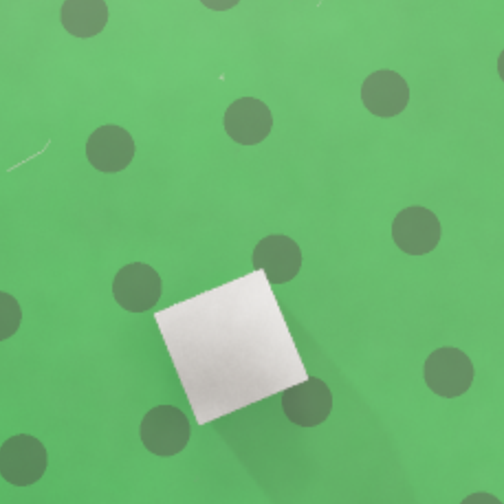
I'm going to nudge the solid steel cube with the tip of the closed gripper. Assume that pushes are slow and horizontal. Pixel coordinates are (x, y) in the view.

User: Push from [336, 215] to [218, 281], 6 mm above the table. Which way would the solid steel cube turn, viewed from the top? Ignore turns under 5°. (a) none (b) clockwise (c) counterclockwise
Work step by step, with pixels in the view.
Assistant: In the view, it goes mostly left.
The center of mass is at [229, 343].
The push's line passes above the center of mass.
Pushing left, above the center of mass, turns it counterclockwise.
Answer: c
